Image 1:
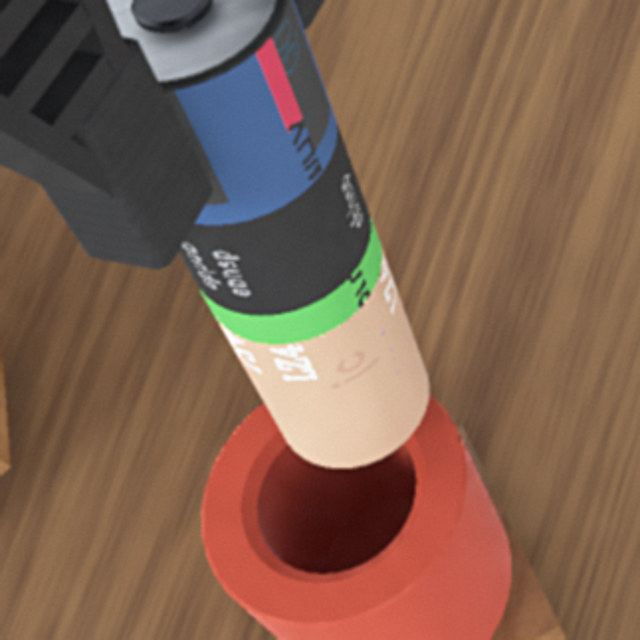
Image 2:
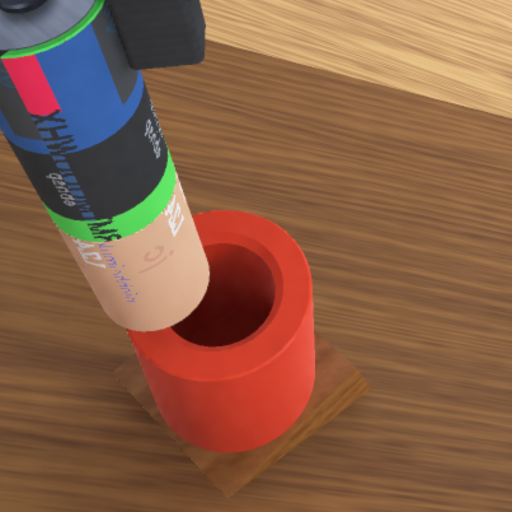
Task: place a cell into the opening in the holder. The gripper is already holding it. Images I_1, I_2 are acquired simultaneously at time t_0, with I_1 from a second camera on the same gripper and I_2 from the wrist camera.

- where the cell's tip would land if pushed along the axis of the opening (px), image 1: (363, 413)
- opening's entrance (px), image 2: (217, 289)
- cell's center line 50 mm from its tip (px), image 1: (230, 129)
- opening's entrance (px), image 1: (333, 489)
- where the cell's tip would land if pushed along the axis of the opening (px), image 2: (158, 292)

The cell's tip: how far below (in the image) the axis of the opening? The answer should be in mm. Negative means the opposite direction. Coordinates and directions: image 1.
-10
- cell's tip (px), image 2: (154, 281)
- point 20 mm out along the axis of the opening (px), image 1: (282, 419)
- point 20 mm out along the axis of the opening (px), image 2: (204, 226)

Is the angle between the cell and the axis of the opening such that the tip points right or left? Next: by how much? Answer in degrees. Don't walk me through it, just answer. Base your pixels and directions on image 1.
left, 2°

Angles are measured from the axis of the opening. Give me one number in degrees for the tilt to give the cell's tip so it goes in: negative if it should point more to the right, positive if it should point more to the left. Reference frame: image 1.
-2°
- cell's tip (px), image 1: (355, 399)

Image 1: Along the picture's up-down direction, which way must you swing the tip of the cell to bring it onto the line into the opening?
Upward

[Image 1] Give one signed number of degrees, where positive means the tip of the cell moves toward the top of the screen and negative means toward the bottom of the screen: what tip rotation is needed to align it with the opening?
4

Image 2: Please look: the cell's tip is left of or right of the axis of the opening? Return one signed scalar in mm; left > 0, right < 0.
10

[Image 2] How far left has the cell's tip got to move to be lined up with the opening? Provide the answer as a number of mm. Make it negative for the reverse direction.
-10
